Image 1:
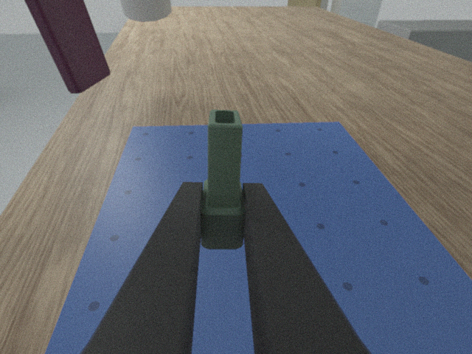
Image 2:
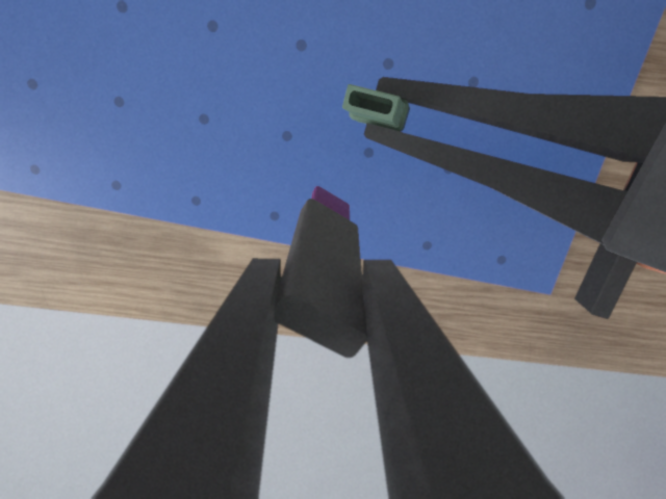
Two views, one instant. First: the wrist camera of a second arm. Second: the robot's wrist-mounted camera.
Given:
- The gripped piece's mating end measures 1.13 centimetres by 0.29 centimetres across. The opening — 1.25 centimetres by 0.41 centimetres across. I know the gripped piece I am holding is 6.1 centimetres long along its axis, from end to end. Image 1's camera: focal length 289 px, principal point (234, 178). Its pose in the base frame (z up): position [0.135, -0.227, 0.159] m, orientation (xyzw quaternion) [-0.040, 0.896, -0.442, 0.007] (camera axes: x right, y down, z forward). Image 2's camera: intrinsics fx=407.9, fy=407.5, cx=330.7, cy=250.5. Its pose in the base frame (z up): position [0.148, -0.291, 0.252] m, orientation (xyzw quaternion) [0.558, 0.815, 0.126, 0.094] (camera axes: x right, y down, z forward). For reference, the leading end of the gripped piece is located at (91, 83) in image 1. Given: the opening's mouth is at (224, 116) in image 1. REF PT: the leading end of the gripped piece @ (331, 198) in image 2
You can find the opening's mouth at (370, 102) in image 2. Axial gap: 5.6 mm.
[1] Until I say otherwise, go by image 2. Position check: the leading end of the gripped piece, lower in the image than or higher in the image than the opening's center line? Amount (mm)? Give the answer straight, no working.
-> Lower, 26.3 mm

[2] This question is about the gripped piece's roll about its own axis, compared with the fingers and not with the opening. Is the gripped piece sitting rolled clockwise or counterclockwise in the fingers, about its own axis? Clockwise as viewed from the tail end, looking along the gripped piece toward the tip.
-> Clockwise

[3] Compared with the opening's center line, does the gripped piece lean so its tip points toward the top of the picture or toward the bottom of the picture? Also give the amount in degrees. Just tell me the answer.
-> Up, 12 degrees

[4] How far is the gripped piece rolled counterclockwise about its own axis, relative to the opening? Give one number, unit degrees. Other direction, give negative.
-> -18

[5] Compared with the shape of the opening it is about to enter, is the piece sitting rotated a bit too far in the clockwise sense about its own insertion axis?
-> Yes

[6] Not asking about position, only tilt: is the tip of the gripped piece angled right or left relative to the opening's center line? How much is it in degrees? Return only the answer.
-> Left, 11 degrees

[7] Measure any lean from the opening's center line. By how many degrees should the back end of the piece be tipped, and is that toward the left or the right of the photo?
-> 11°, toward the left.
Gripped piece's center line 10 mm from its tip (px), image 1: (69, 30)
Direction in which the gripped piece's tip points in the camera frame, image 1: [0.11, 0.77, 0.62]
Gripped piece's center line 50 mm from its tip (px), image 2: (323, 289)
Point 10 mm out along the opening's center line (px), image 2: (365, 97)
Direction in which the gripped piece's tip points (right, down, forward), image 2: [0.03, -0.43, 0.90]
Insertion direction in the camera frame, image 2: [0.23, -0.22, 0.95]
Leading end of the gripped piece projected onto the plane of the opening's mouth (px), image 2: (335, 196)
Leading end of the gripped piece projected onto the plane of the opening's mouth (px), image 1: (95, 109)

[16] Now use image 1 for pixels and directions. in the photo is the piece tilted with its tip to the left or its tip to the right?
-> right

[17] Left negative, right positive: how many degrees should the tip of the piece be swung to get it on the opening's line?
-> -12°
